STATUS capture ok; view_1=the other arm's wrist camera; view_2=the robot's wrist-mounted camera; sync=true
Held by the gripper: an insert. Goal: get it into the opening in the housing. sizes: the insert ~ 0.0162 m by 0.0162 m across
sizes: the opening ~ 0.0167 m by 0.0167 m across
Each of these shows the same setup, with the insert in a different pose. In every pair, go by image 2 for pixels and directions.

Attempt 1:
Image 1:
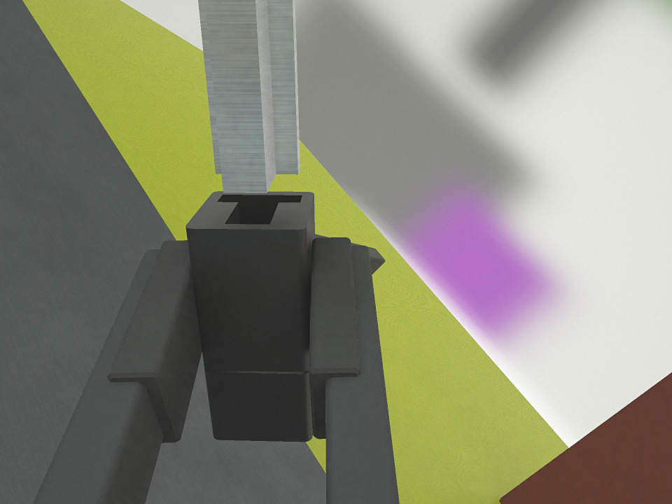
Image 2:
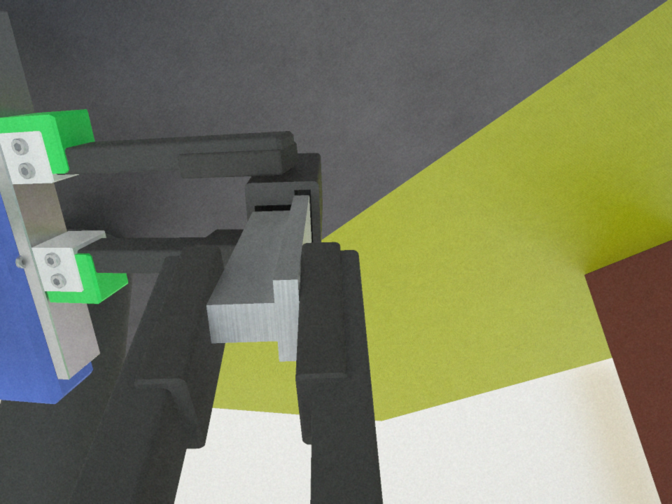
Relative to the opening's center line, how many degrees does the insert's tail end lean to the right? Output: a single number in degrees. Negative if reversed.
0

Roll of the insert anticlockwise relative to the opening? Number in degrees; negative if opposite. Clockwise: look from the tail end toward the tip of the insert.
0

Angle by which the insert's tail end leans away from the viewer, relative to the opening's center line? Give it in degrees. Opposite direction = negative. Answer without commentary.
0

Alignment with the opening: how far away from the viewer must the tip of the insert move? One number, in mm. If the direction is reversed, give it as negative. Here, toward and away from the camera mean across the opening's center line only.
0.0

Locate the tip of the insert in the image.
(282, 223)

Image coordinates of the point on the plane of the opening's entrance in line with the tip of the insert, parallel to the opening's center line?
(283, 218)

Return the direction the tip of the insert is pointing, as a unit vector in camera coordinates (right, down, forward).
[-0.02, -0.35, 0.94]

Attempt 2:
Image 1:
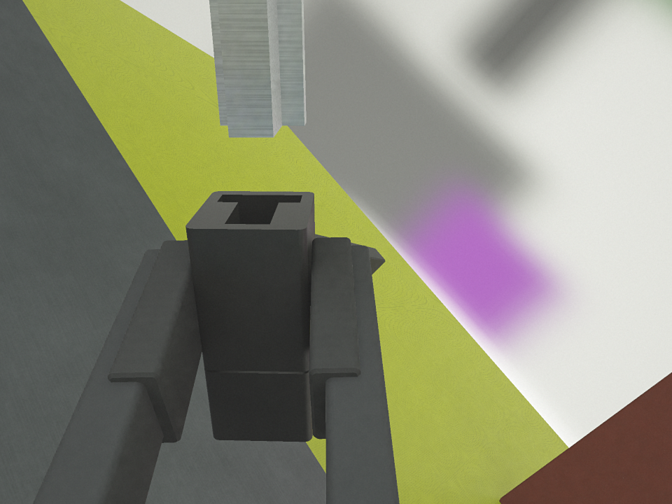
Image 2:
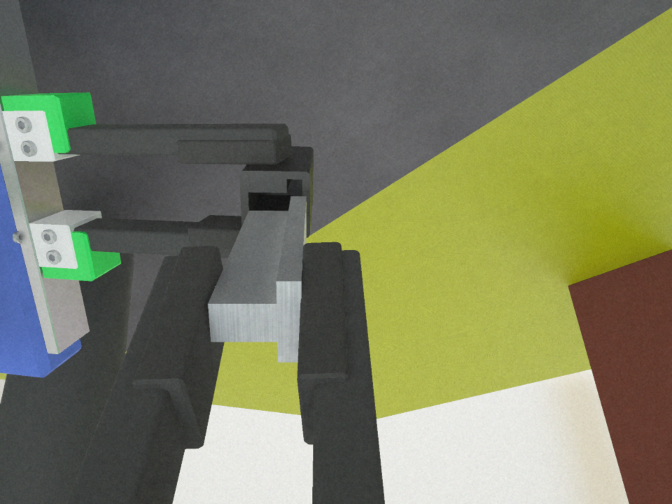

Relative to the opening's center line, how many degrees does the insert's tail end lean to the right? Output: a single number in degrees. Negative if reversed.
1

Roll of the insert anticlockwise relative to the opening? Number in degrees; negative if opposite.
0

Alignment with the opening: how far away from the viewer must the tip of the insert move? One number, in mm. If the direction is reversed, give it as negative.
-0.6

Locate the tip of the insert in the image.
(277, 223)

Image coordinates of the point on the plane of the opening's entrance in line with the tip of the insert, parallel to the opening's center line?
(282, 209)

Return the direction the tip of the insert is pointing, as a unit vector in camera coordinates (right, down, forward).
[-0.04, -0.35, 0.94]

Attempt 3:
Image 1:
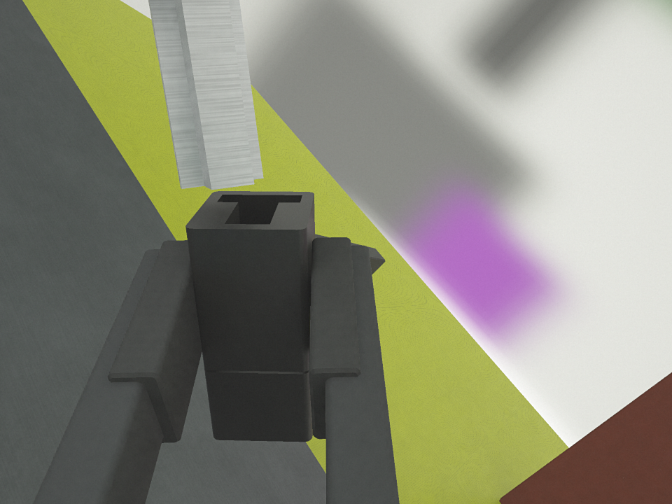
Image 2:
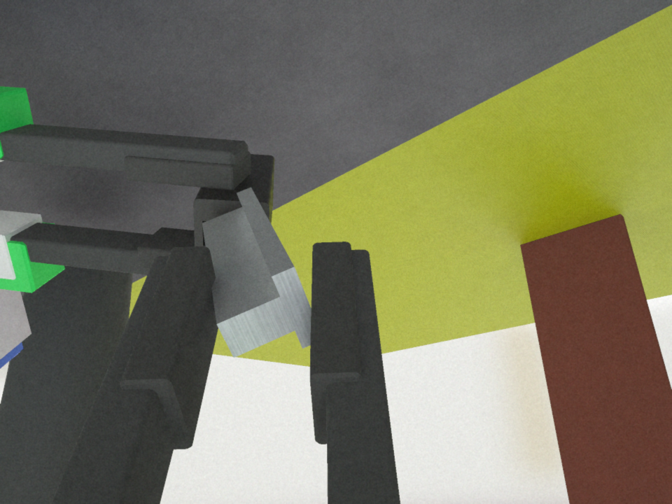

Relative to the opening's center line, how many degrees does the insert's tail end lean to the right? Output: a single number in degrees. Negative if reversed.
10

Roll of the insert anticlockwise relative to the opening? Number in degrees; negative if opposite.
23

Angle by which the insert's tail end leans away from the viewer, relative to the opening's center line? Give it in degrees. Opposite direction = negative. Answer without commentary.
-9

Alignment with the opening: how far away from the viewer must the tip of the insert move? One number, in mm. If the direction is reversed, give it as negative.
5.7

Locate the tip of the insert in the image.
(234, 224)

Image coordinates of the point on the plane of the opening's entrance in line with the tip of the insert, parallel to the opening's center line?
(236, 218)

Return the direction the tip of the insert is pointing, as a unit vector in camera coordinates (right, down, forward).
[-0.28, -0.35, 0.90]

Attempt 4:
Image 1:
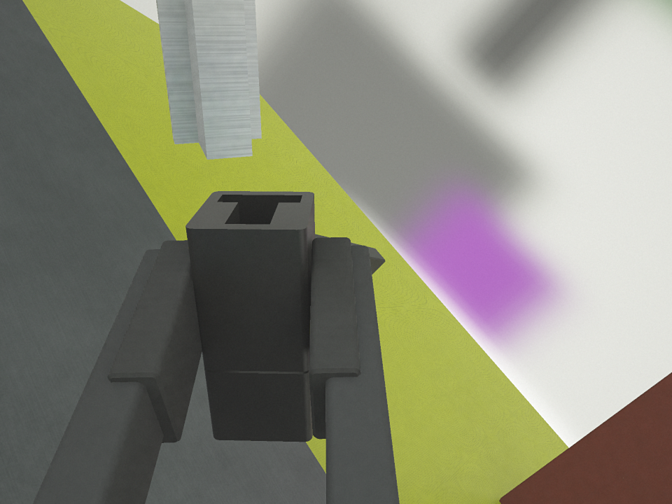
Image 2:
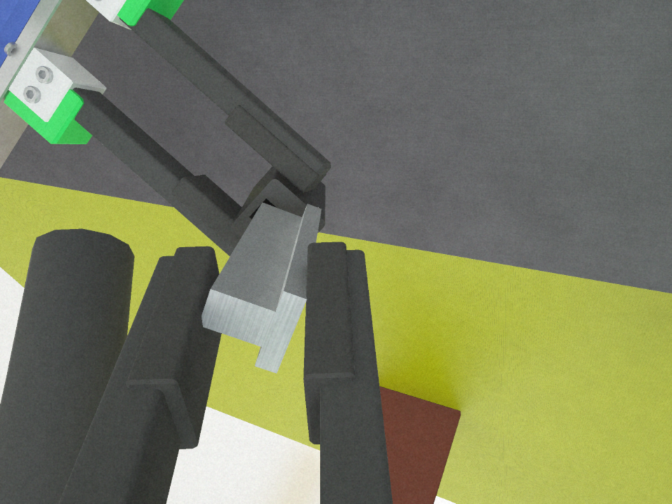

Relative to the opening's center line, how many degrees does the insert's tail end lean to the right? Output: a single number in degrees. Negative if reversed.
-2

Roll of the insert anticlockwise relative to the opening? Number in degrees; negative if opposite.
22

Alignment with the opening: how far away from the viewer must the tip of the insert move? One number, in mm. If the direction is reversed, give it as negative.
4.8

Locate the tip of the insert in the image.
(285, 224)

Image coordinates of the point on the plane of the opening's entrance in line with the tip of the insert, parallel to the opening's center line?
(288, 212)

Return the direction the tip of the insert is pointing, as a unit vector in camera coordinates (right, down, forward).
[0.02, -0.35, 0.94]
